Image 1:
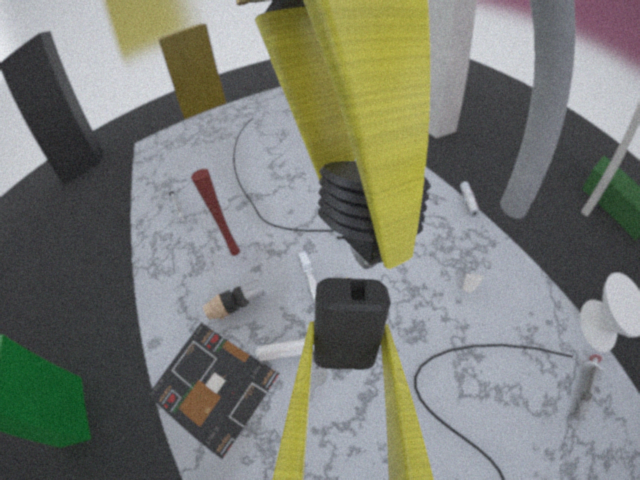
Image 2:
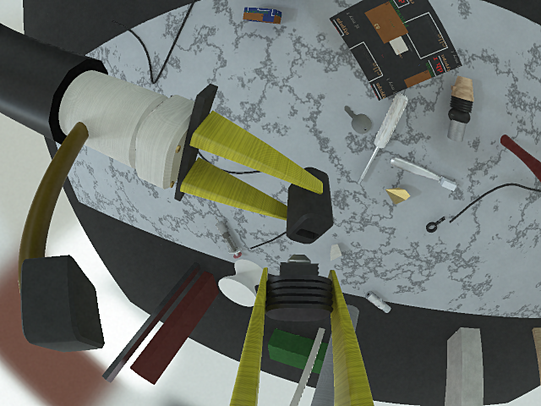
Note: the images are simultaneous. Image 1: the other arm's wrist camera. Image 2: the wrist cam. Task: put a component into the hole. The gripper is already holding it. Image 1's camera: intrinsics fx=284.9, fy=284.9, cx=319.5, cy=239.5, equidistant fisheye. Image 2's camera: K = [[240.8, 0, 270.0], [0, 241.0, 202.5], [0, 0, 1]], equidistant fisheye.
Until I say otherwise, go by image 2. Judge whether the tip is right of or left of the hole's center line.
left

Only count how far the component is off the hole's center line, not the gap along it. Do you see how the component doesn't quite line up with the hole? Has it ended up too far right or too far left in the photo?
It's ended up too far left.

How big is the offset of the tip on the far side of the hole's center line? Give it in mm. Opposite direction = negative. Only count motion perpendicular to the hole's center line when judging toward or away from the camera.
-4.1

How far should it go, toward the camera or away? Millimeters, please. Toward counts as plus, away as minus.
-4.1 mm

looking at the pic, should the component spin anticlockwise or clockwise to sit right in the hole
clockwise

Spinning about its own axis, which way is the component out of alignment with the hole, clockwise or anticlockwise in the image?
It's out anticlockwise.

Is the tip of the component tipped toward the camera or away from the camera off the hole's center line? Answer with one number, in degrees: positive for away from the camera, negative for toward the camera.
-1

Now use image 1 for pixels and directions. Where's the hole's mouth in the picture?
[359, 290]

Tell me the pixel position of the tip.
[364, 263]

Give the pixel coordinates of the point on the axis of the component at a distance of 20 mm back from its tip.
[369, 218]

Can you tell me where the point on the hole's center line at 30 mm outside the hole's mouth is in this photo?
[366, 232]

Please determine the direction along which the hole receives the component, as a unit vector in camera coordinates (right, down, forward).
[-0.04, 0.88, 0.47]

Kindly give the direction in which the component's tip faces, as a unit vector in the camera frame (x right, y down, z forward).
[-0.04, 0.89, 0.45]

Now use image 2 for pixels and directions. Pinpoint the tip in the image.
[298, 256]

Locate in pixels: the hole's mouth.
[307, 234]

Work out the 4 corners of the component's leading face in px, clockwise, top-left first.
[292, 254], [305, 254], [304, 257], [292, 257]

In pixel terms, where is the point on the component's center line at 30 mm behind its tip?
[298, 301]

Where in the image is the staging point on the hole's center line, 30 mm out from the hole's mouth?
[307, 274]

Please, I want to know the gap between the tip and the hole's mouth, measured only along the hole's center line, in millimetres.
19.2 mm

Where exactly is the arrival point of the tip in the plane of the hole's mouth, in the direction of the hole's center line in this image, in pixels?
[299, 231]

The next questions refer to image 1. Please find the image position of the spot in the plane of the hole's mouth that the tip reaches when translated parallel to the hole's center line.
[358, 299]
